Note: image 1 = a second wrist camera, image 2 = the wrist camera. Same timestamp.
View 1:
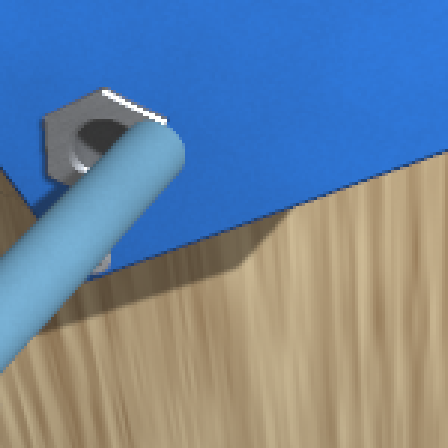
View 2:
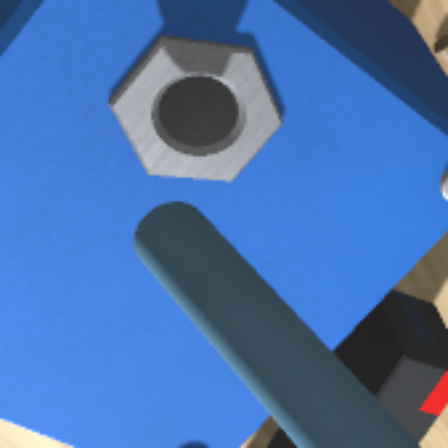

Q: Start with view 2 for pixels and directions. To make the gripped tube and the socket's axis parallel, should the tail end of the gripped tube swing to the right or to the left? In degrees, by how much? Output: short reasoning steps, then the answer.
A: Tip at [171, 235]
30 mm back along its center line: [289, 369]
If it were straight, that would be at [212, 392]
The difference has a component of 81.1 px to the right
At about 9.59 px/mm, that's 81.1 / 9.59 = 8.5 mm
Its tail end leans asin(8.5 / 30) = 16° that way, so its tip points to the left
Answer: left, 16 deg
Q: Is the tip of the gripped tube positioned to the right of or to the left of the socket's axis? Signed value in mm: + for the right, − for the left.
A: -7.4
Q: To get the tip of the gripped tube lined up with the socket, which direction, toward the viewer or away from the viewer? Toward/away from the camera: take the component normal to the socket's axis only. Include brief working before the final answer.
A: View 2: tip at [171, 235], socket at [199, 115]
View 1: tip at [153, 151], socket at [104, 151]
Let g be the gap along the axis, d the offset away from view 2's camera, and s the offset to the right in view 2
s ≈ -7.4 mm
In view 2 it looks 12.8 mm out along the axis: 0.49 g + 0.87 d + 0.04 s = 12.8
In view 1 it looks -1.7 mm out along the axis: 0.55 g - 0.83 d + 0.09 s = -1.7
Solving: g = 11.3 mm, d = 8.7 mm
Answer: toward
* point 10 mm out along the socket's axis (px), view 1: [92, 187]
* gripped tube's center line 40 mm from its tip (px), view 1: [11, 301]
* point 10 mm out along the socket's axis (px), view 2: [213, 155]
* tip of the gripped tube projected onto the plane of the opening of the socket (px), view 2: [158, 187]
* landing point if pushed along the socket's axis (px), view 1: [163, 111]
